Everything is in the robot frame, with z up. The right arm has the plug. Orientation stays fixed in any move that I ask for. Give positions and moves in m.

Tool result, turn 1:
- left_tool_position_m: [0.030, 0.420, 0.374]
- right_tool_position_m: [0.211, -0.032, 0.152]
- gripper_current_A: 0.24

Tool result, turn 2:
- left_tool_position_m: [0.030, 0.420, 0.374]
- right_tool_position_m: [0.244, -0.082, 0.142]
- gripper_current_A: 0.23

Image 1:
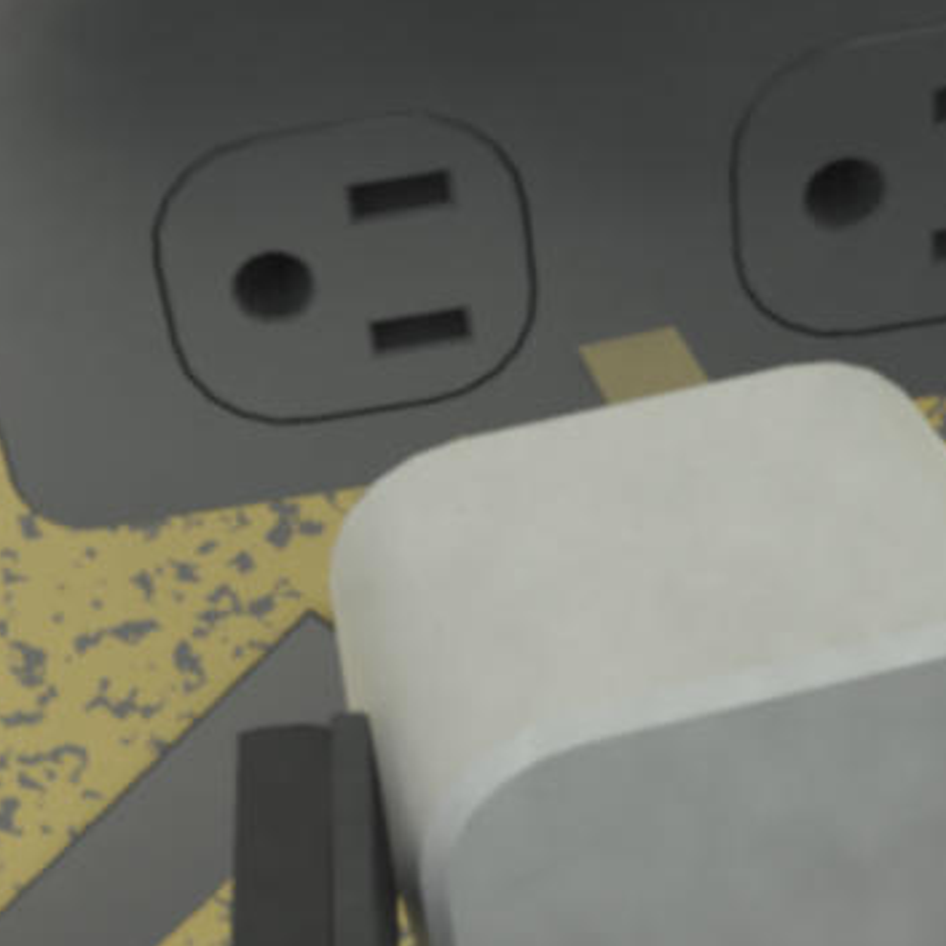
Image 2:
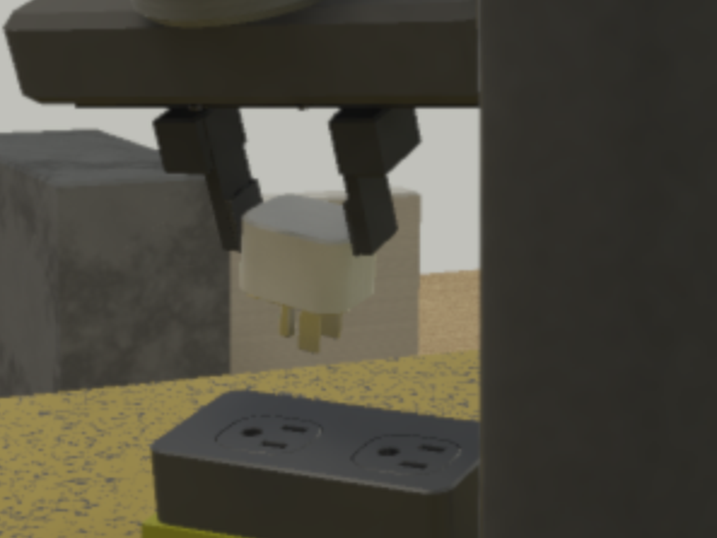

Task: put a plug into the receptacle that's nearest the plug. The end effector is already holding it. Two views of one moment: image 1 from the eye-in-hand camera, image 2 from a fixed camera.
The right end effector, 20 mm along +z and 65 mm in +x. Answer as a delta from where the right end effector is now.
[0.065, 0.000, 0.020]
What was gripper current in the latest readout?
0.23 A
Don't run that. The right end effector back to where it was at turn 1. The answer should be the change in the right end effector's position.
[-0.033, 0.050, 0.010]
